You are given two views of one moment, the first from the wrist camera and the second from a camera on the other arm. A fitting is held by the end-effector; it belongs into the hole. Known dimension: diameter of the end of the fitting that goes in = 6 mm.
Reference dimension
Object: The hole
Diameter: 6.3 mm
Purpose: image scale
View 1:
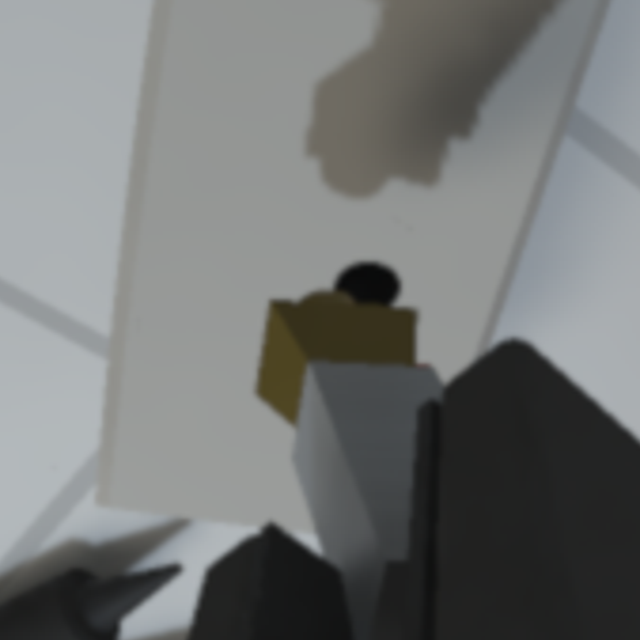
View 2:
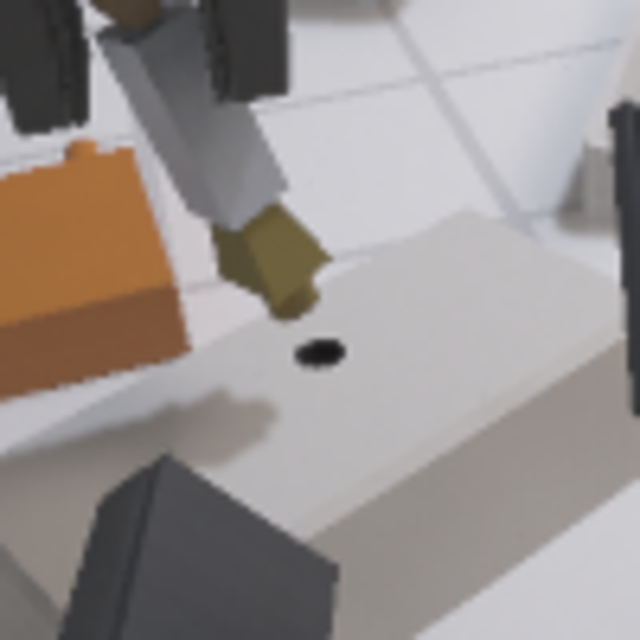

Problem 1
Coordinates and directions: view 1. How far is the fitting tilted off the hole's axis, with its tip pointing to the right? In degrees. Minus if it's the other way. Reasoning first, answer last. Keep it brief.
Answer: Tip at [322, 320]
20 mm back along its center line: [379, 452]
If it were straight, that would be at [324, 501]
The difference has a component of 56.4 px to the right
At about 14.3 px/mm, that's 56.4 / 14.3 = 3.9 mm
Its tail end leans asin(3.9 / 20) = 11° that way, so its tip points to the left
=> -11

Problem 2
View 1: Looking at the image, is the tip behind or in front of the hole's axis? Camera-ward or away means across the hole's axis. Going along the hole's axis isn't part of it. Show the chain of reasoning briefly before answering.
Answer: View 1: tip at [322, 320], hole at [367, 288]
View 2: tip at [295, 305], hole at [319, 353]
Let g be the gap along the axis, d the offset away from view 1's camera, and s the offset to the right in view 1
s ≈ -4.0 mm
In view 1 it looks 2.5 mm out along the axis: 0.62 g + 0.79 d + 0.02 s = 2.5
In view 2 it looks -1.8 mm across the axis (right is positive): 0.71 d - 0.7 s = -1.8
Solving: g = 12.4 mm, d = -6.5 mm
=> In front

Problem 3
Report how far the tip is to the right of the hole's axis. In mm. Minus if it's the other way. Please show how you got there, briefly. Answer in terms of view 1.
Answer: Tip at [322, 320], hole at [367, 288]
Gap along the axis ≈ 12.3 mm
Pushed straight in, it lands at [322, 232]
Its miss has a component of 43.4 px to the left
Scale that way ≈ 10.98 px/mm
Offset = 43.4 / 10.98 = 4.0 mm
=> -4.0

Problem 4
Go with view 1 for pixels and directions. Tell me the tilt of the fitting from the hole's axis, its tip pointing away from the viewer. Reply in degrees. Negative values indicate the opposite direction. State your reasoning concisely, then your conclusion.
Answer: Tip at [322, 320]
20 mm back along its center line: [379, 452]
If it were straight, that would be at [324, 501]
The difference has a component of 39.0 px toward the viewer
At about 9.84 px/mm, that's 39.0 / 9.84 = 4.0 mm
Its tail end leans asin(4.0 / 20) = 12° that way, so its tip points away from the viewer
=> +12
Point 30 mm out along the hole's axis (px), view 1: [379, 534]
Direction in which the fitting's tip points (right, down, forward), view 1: [-0.29, -0.45, 0.84]
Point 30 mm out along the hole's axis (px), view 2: [284, 132]
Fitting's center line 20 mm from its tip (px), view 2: [218, 161]
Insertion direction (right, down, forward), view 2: [0.06, 0.88, 0.47]
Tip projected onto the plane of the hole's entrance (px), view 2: [310, 392]

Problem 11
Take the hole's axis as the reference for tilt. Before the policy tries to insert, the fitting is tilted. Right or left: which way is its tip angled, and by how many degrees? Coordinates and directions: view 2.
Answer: Right, 16 degrees

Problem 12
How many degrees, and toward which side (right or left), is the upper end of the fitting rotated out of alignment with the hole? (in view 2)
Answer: 16° to the left
